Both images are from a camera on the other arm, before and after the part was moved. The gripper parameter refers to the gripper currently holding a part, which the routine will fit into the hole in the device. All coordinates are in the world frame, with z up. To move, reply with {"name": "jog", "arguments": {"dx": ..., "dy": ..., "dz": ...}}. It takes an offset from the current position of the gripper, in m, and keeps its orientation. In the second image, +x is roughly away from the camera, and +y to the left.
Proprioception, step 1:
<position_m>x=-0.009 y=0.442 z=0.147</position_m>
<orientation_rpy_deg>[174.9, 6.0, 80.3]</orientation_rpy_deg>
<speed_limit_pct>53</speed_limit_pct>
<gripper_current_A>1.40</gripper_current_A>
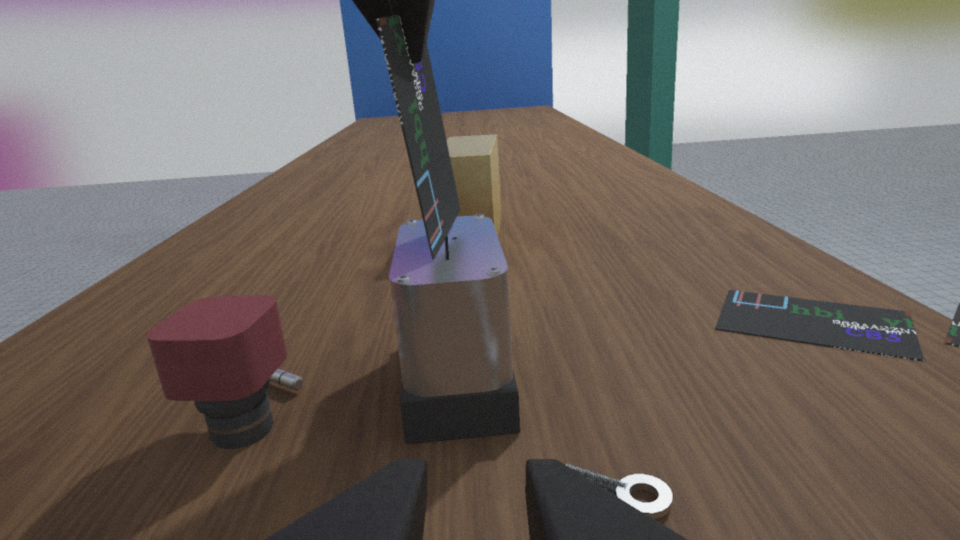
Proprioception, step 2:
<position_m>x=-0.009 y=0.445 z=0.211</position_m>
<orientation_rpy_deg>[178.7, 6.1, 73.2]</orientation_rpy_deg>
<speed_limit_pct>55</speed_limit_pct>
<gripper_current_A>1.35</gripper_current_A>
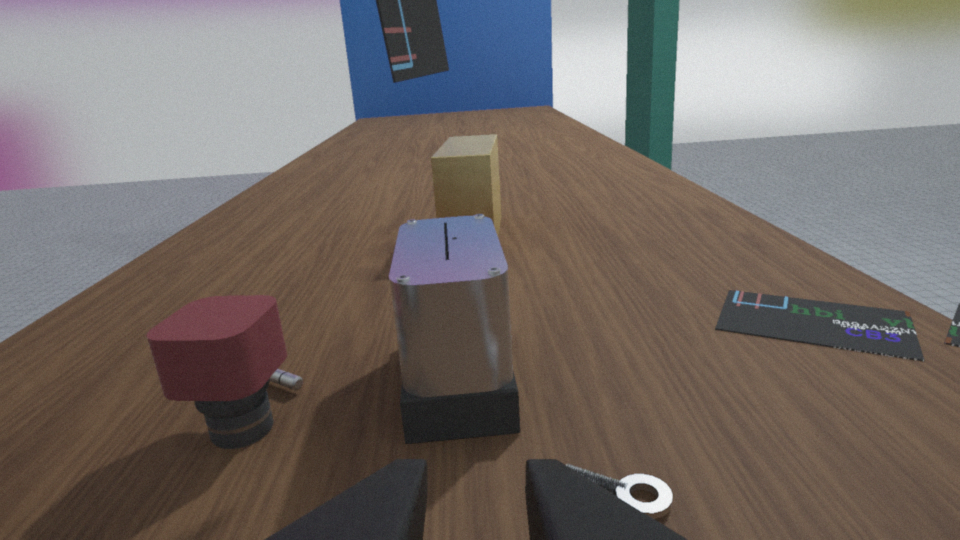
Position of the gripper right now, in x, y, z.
x=-0.009 y=0.445 z=0.211

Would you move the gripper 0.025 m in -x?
{"name": "jog", "arguments": {"dx": -0.025, "dy": 0.000, "dz": 0.000}}

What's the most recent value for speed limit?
55%
